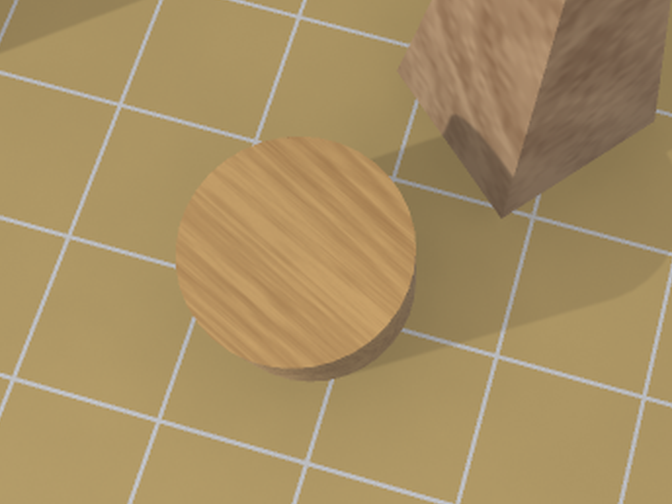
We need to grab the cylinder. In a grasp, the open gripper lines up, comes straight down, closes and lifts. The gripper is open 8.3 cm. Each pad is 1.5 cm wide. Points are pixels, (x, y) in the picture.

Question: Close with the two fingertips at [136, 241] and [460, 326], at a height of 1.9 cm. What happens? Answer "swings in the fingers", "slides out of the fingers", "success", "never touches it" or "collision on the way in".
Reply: success
